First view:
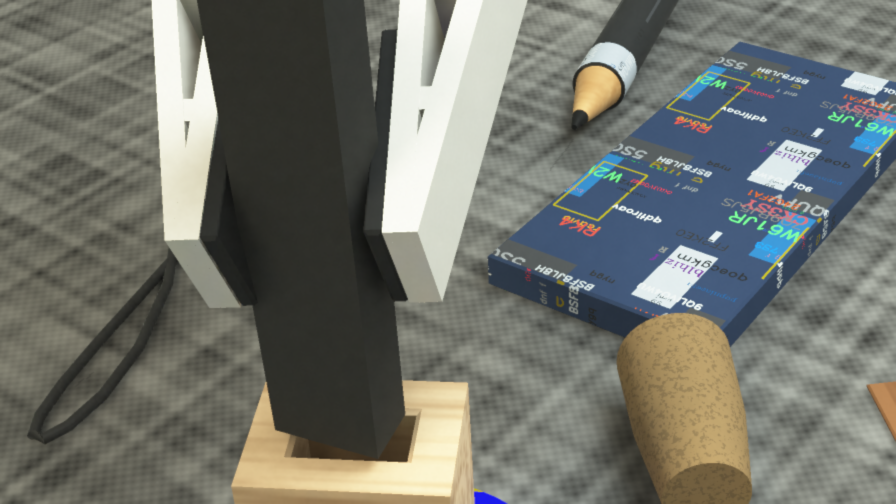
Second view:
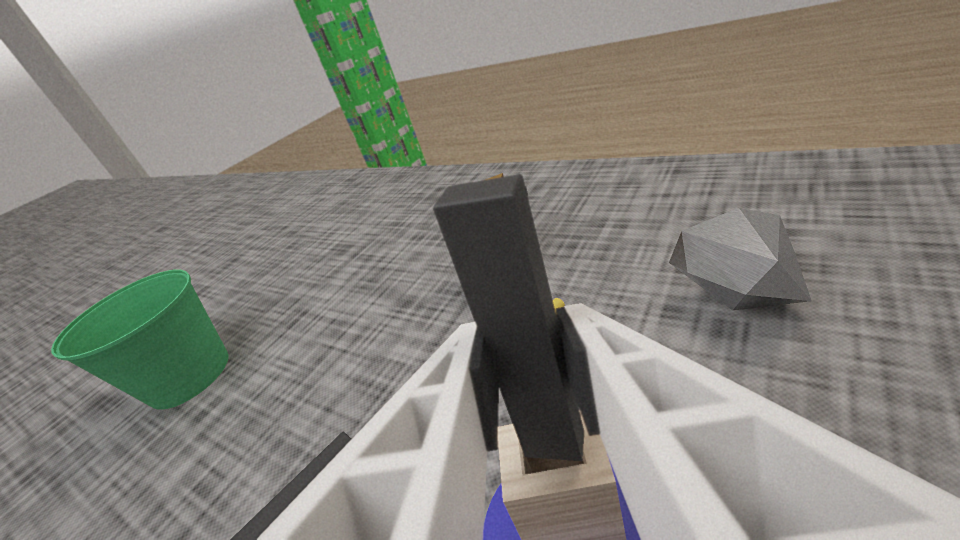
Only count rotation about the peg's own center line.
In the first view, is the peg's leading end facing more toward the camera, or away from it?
away

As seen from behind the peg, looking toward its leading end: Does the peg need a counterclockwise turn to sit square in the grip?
yes

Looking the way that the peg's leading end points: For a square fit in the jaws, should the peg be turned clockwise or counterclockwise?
counterclockwise

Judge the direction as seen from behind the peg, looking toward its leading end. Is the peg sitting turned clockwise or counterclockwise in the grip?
clockwise

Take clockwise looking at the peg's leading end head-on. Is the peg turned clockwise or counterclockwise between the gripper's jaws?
counterclockwise
